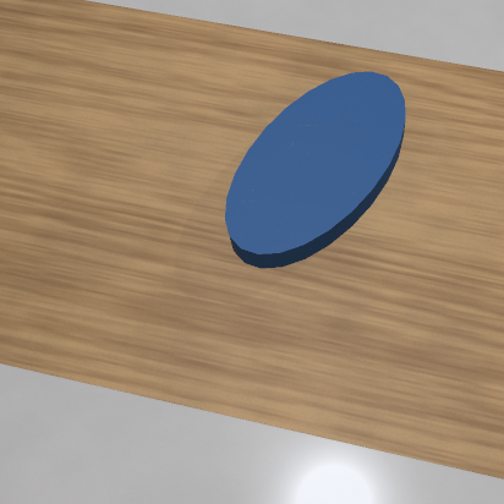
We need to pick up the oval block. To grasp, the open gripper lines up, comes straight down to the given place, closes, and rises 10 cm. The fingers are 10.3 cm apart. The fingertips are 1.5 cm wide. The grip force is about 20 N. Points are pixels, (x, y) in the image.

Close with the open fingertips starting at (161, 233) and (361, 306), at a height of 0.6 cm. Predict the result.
It slips out as the fingers close.
